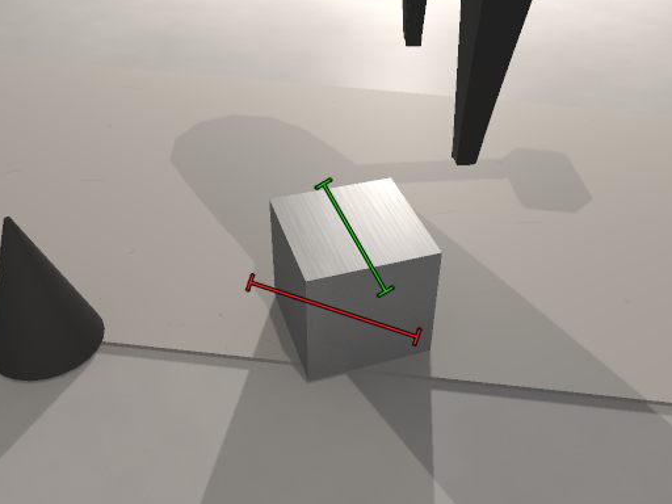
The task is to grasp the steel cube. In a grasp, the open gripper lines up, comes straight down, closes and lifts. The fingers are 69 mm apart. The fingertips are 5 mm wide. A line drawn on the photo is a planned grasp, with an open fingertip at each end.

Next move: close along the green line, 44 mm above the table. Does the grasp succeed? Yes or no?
Yes
